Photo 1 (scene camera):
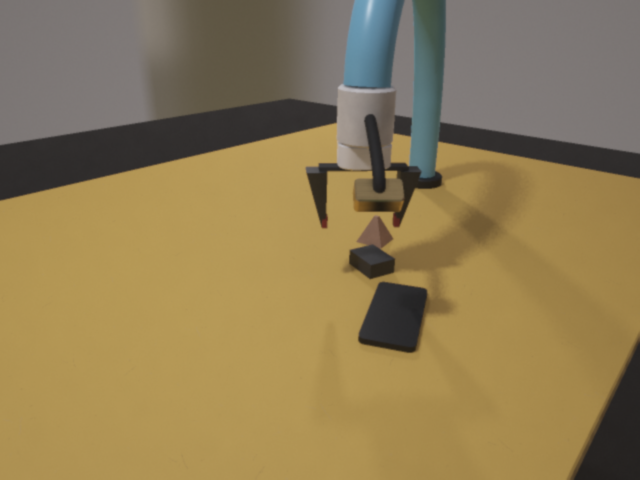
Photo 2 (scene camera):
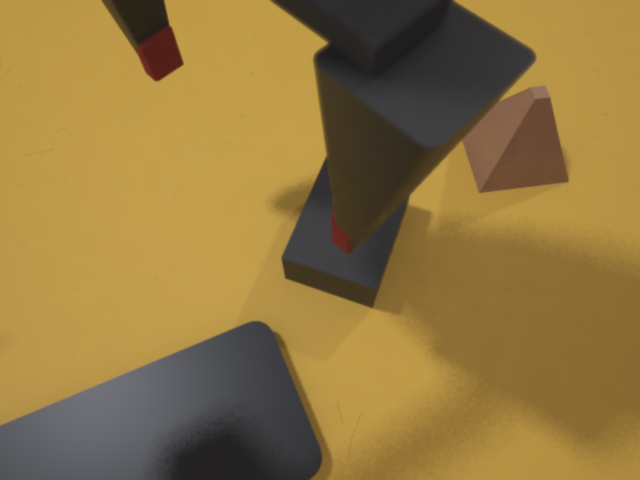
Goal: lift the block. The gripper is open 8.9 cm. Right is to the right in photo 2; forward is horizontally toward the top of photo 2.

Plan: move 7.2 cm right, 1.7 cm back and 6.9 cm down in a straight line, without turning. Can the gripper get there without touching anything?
No
